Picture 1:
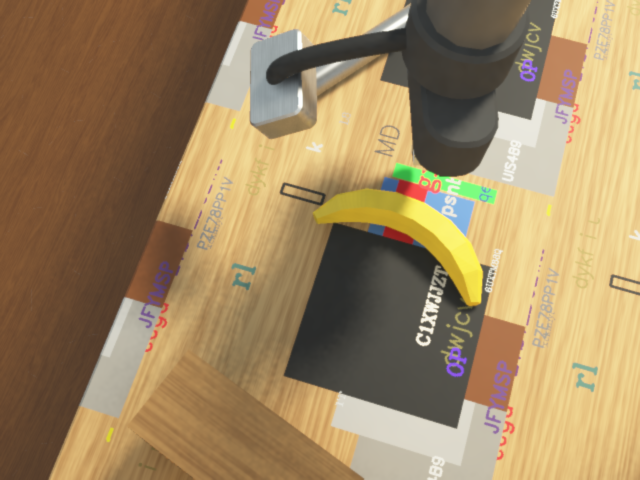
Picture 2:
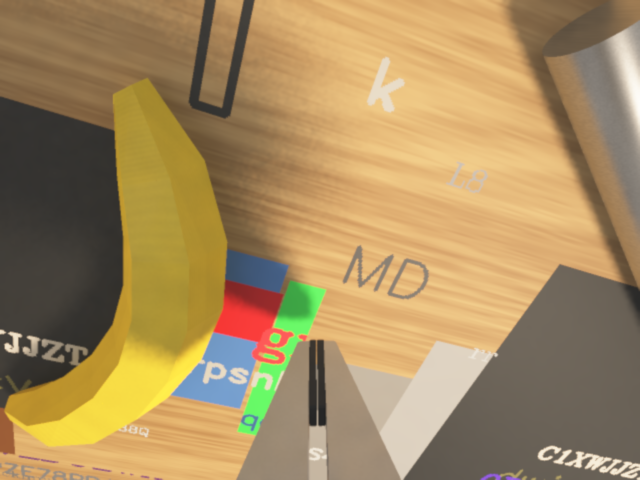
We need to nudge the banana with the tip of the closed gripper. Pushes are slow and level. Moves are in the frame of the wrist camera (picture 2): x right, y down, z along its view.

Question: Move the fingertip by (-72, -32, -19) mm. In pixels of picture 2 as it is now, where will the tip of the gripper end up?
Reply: (63, 255)

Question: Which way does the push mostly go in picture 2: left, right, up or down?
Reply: left

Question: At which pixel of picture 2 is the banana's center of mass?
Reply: (134, 330)

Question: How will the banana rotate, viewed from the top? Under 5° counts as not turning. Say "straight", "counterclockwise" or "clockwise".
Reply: counterclockwise

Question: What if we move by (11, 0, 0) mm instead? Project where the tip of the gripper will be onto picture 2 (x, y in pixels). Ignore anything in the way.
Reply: (348, 348)

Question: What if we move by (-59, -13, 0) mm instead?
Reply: (138, 309)

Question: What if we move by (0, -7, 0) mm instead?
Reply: (316, 327)

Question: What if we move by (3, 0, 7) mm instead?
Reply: (325, 343)

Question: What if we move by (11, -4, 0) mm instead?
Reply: (348, 335)

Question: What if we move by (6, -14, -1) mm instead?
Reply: (334, 307)
